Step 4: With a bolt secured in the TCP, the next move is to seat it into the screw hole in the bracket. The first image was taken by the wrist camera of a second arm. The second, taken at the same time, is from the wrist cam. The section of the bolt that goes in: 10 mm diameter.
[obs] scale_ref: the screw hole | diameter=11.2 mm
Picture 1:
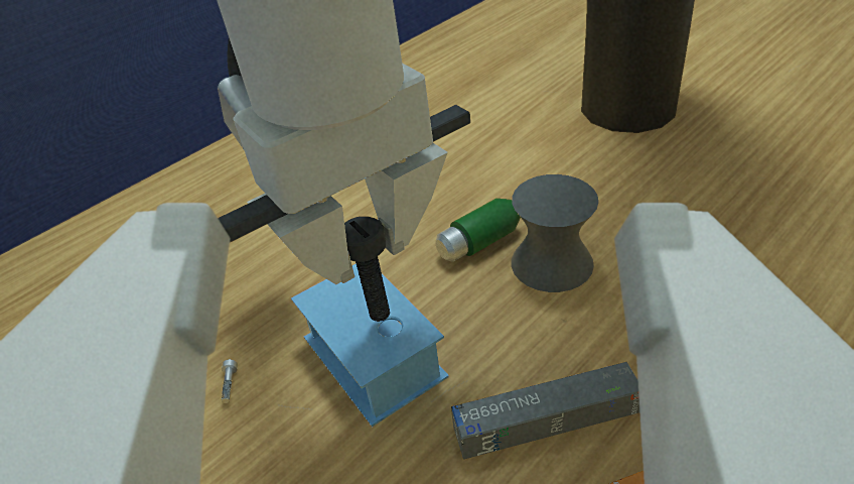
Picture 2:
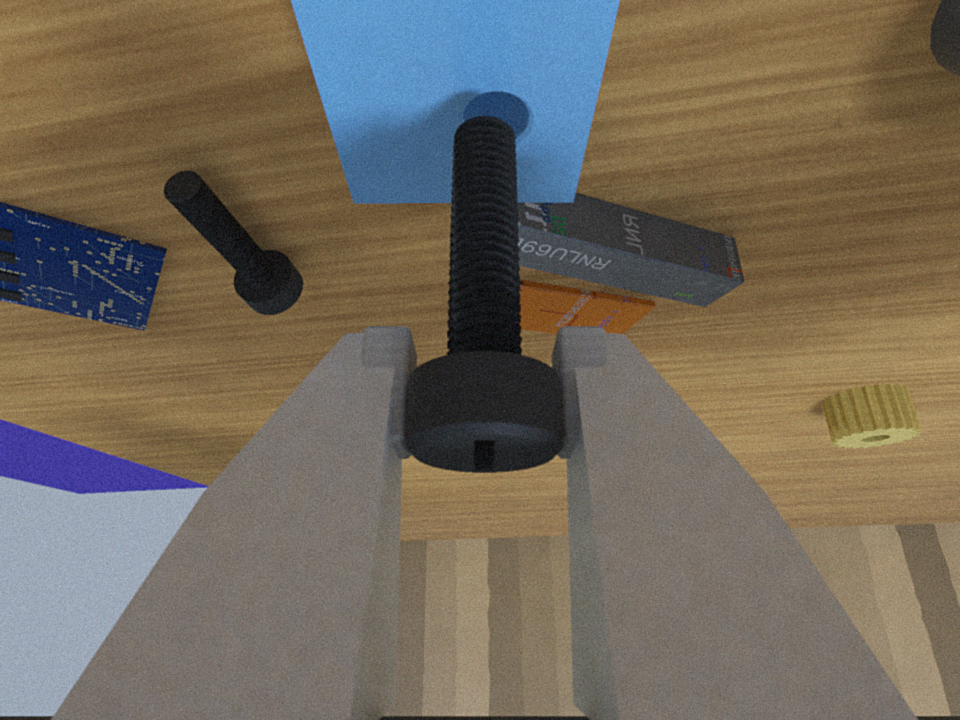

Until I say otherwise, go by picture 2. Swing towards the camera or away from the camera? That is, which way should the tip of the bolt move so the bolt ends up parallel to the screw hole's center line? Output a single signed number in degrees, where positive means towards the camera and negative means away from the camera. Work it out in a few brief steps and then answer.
If it were straight, the bolt would be seen about 45° from end-on
It's seen about 44° from end-on
Its tail end leans 45 - 44 = 1° towards the camera, so its tip points away from the camera
Answer: 1
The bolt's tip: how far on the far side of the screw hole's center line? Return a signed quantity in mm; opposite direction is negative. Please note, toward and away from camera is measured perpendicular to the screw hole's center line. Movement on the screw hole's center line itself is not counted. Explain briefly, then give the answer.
Picture 2: tip at [484, 138], screw hole at [496, 122]
Picture 1: tip at [379, 314], screw hole at [389, 326]
Let g be the gap along the axis, d the offset away from picture 2's camera, and s the offset to the right in picture 2
s ≈ -2.0 mm
In picture 2 it looks 2.4 mm out along the axis: 0.69 g + 0.72 d + 0.01 s = 2.4
In picture 1 it looks 6.4 mm out along the axis: 0.67 g - 0.67 d + 0.33 s = 6.4
Solving: g = 7.1 mm, d = -3.4 mm
Answer: -3.4
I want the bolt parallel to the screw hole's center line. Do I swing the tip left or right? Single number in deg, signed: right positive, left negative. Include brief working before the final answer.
Tip at [484, 138]
50 mm back along its center line: [484, 447]
If it were straight, that would be at [489, 450]
The difference has a component of 4.9 px left
At about 8.24 px/mm, that's 4.9 / 8.24 = 0.6 mm
Its tail end leans asin(0.6 / 50) = 1° that way, so its tip points right
Answer: -1
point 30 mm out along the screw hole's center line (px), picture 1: [380, 280]
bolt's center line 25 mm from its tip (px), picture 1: [370, 274]
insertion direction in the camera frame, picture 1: [0.10, 0.74, 0.66]
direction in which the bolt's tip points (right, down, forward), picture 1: [0.12, 0.75, 0.65]
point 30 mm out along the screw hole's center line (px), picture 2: [500, 275]
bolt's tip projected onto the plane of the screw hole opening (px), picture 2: [483, 105]
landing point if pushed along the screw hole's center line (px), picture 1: [382, 324]
